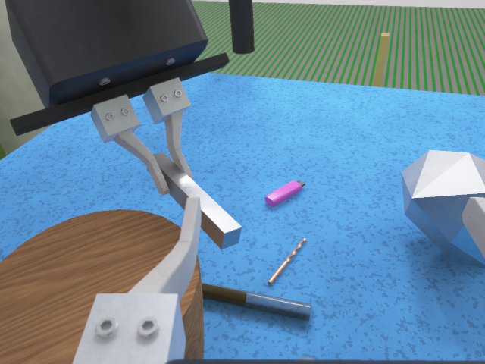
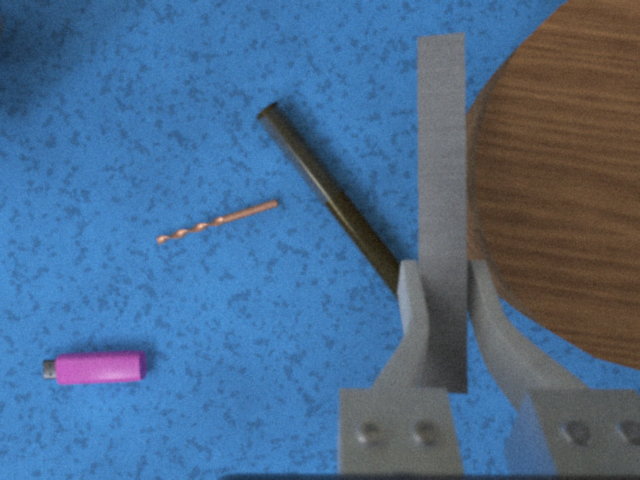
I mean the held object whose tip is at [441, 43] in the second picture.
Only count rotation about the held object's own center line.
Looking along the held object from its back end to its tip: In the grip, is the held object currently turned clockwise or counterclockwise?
counterclockwise

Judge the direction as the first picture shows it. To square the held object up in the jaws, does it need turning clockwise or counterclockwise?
counterclockwise
